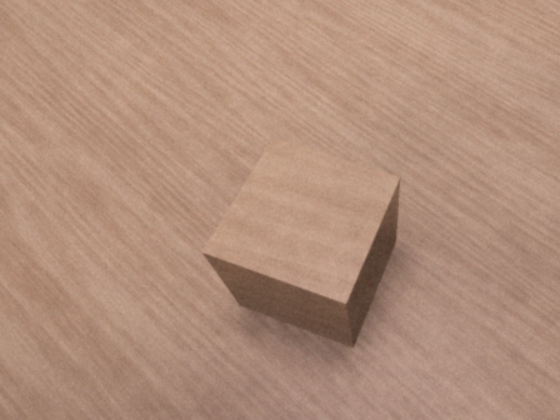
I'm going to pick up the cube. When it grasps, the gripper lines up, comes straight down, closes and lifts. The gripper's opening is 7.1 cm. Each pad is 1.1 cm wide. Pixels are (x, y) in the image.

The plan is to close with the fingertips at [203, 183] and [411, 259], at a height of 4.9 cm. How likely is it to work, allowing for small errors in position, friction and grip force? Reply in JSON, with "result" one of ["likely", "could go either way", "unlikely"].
{"result": "unlikely"}
